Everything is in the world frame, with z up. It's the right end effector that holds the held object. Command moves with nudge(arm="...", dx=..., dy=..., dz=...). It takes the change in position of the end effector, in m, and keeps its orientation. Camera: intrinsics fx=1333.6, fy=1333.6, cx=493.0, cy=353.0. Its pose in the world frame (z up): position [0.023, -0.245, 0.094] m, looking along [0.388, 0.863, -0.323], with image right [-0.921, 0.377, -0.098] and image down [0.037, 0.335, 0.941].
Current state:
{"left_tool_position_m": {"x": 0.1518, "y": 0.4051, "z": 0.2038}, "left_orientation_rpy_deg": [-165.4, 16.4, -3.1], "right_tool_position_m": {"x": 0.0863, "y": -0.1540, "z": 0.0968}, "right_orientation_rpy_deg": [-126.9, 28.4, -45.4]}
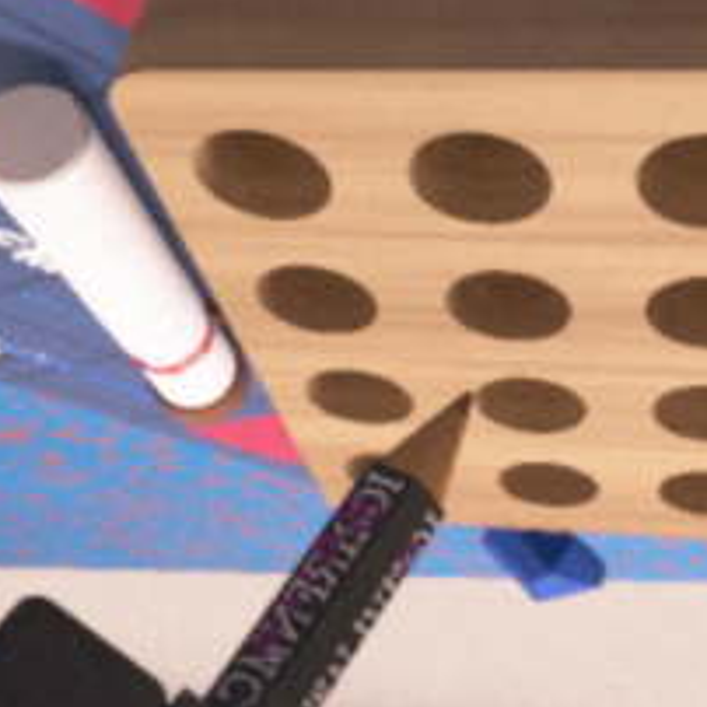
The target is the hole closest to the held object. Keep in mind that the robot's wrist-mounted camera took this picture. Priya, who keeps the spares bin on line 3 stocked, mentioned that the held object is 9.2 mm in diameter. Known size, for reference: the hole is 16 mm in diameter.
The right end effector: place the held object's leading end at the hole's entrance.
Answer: nudge(arm="right", dx=0.0065, dy=0.0104, dz=-0.0280)

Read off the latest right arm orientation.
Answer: [-126.9, 28.4, -45.4]

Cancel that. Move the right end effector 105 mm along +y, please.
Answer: nudge(arm="right", dx=0.0000, dy=0.1050, dz=0.0000)
